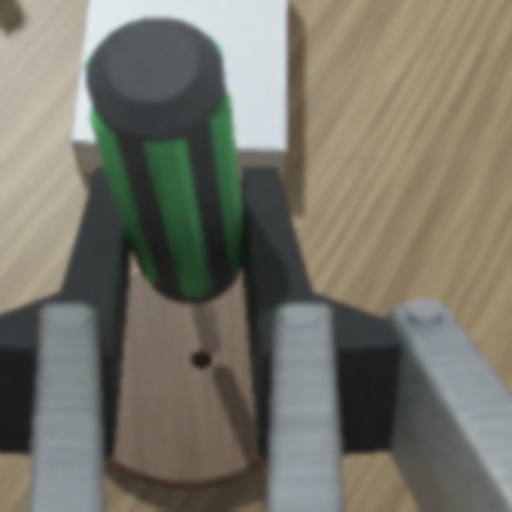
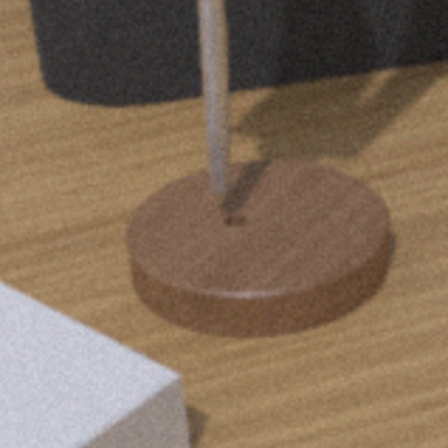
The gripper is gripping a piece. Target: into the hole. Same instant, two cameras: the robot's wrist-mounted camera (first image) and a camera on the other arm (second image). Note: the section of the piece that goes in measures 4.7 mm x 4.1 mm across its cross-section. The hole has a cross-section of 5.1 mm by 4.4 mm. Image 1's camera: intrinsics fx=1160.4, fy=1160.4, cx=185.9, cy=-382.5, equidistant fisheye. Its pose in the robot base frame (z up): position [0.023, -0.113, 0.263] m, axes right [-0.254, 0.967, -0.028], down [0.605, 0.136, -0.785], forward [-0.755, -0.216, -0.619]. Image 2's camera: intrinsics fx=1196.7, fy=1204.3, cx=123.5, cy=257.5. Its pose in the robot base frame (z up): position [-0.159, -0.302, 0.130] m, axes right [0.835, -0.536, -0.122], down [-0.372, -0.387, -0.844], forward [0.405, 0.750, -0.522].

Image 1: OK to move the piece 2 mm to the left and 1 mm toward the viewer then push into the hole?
No. Tilt the piece's back end 3° to the right, pivoting on its bottom. Then make that move, and guide it straight in.
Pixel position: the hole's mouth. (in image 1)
(201, 359)
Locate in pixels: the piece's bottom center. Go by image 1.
(211, 345)
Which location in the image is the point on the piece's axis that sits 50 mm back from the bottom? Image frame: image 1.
(195, 270)
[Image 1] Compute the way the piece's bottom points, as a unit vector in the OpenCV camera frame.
[0.07, 0.78, 0.62]
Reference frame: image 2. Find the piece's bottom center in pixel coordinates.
(220, 189)
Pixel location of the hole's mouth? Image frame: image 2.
(235, 221)
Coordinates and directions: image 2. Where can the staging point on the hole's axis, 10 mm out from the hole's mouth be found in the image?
(232, 176)
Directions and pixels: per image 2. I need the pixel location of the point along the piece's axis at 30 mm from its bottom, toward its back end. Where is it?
(213, 45)
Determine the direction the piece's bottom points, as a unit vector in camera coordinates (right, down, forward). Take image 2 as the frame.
[0.09, 0.83, 0.55]
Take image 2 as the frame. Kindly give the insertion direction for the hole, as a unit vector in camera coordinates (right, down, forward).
[0.12, 0.84, 0.52]
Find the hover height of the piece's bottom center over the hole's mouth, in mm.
7 mm
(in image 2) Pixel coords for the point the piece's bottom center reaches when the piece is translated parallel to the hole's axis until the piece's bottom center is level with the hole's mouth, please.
(223, 221)
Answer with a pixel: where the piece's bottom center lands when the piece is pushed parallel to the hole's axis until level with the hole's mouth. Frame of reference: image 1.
(211, 353)
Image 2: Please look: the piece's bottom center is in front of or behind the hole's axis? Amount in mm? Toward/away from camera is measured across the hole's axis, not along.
0 mm
